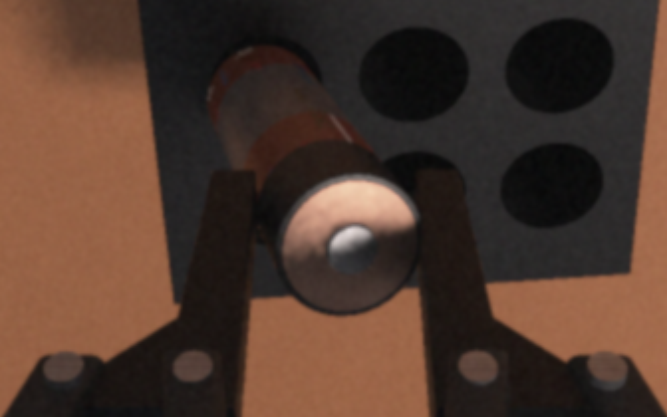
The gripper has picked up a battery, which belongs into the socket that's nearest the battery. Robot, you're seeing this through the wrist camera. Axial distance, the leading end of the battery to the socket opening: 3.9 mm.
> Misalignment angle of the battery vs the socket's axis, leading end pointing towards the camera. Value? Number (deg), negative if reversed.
-15
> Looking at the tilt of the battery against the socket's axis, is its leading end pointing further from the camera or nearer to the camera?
further
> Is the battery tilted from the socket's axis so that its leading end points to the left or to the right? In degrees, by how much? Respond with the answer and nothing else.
left, 10 deg
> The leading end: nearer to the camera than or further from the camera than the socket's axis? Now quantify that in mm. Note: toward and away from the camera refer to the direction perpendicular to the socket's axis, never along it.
further, 1 mm
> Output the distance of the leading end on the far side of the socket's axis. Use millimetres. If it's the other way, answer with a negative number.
1
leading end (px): (261,98)
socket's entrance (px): (266,84)
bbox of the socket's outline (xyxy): [210, 35, 322, 131]
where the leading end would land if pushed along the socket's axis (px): (261,87)
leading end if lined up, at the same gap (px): (267,94)
